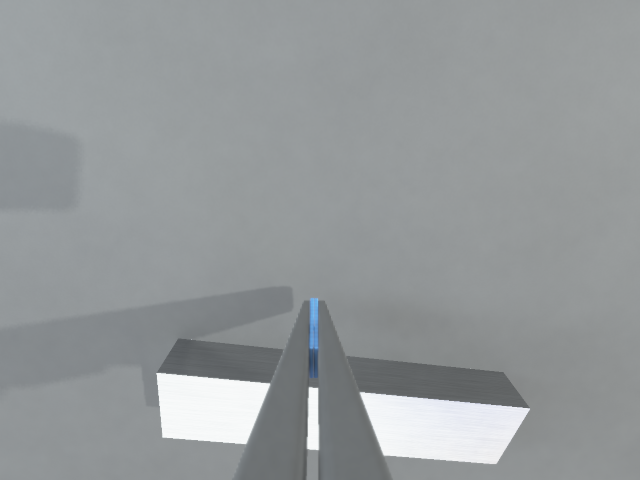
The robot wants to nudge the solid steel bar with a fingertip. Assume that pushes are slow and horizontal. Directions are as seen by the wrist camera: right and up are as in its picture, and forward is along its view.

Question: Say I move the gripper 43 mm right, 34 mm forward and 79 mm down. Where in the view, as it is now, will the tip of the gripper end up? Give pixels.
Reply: (393, 440)

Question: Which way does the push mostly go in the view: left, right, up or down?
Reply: down

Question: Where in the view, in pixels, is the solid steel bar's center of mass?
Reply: (341, 403)

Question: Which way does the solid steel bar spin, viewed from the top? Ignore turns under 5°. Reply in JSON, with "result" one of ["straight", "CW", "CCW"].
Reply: {"result": "CW"}
